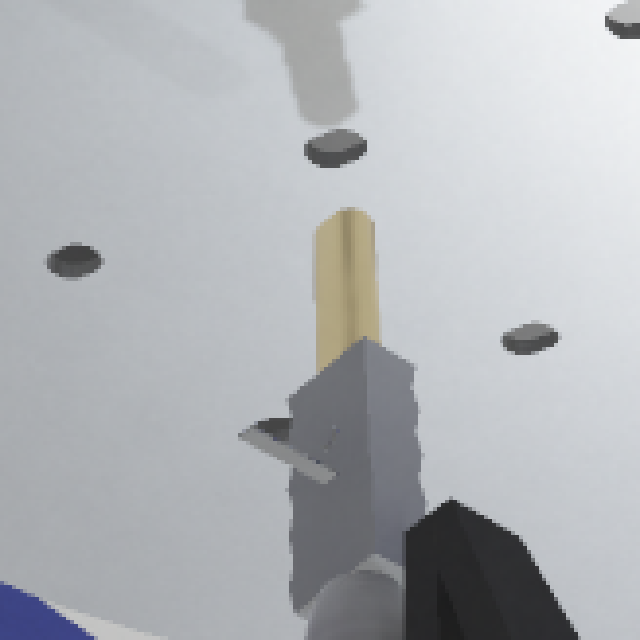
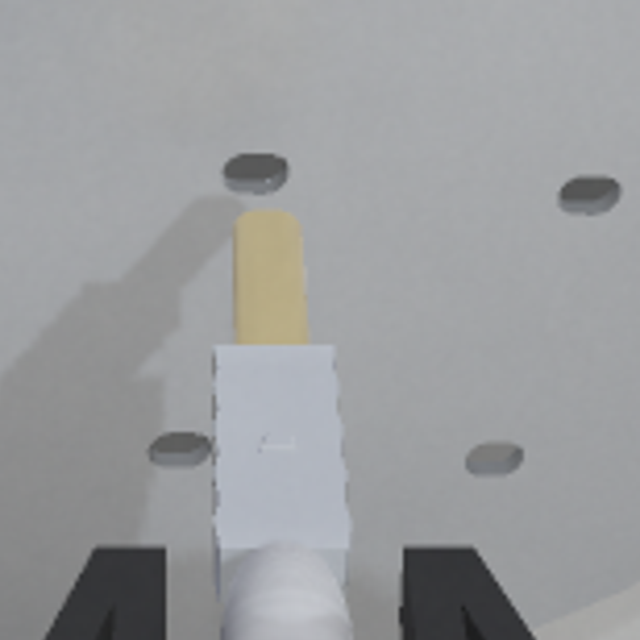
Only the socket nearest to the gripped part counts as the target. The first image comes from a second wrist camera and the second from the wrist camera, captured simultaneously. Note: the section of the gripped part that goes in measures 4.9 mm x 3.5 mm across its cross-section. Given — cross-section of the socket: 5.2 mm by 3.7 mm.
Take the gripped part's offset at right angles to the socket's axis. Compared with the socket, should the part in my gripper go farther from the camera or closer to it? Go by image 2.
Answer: It should go farther from the camera.

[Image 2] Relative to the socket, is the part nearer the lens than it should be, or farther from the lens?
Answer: Nearer

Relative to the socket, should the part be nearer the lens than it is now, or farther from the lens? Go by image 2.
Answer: Farther

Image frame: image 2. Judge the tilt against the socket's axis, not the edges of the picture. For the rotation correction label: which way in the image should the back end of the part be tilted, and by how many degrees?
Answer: Right, 9°

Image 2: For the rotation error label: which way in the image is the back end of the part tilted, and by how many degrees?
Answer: Left, 9°

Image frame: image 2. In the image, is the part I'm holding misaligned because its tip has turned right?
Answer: Yes

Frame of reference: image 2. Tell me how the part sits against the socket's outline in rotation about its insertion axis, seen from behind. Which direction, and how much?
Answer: Counterclockwise, 12 degrees

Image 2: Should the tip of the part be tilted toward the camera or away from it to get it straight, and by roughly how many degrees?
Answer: Toward the camera, 4°

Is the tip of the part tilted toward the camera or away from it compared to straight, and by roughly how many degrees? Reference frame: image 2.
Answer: Away from the camera, 4°
